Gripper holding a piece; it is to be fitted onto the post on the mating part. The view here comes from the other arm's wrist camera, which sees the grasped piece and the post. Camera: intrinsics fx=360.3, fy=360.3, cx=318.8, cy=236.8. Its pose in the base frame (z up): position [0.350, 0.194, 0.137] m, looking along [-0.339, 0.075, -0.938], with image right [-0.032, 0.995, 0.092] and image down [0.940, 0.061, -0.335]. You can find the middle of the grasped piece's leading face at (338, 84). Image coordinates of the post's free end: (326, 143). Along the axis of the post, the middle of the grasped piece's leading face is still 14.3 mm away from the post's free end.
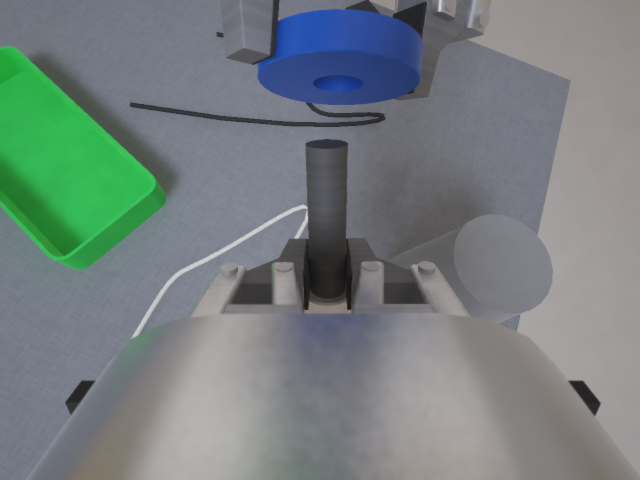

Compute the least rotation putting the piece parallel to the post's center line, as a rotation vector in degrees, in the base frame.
[1, 21, 4]
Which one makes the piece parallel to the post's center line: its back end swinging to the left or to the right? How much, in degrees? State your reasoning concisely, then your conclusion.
Leading end at (338, 84)
10 mm back along its center line: (339, 43)
If it were straight, that would be at (338, 40)
The difference has a component of 1.3 px to the right
At about 3.96 px/mm, that's 1.3 / 3.96 = 0.3 mm
Its back end leans asin(0.3 / 10) = 2° that way, so its leading end points to the left
=> 2 degrees left
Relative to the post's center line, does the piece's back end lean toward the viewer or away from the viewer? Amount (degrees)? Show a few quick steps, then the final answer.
If it were straight, the piece would be seen about 86° from end-on
It's seen about 107° from end-on
Its back end leans 107 - 86 = 21° away from the viewer, so its leading end points toward the viewer
=> 21 degrees away
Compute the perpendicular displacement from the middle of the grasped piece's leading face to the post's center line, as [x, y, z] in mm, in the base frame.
[3.7, -3.4, 3.0]
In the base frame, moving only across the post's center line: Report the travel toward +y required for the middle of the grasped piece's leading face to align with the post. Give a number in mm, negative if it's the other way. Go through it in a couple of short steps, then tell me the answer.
Move to the right ≈ -3.1 mm, along [-0.02, 0.99, 0.13]
Move away from the viewer ≈ -4.9 mm, along [-0.73, 0.07, -0.68]
y: -3.1 × 0.99 + -4.9 × 0.07 = -3.4 mm
=> -3.4
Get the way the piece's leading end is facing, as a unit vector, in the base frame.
[0.90, 0.04, -0.43]
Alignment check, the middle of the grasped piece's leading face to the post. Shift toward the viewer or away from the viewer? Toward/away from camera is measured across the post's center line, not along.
Toward
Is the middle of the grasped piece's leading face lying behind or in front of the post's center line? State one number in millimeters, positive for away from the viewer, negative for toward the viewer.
+4.9
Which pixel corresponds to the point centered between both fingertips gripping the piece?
(338, 79)
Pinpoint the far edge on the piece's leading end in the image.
(336, 105)
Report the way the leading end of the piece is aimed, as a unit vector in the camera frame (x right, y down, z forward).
[-0.03, 0.99, 0.10]
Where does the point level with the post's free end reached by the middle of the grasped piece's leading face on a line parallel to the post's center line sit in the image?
(337, 139)
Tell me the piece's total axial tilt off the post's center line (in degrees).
22
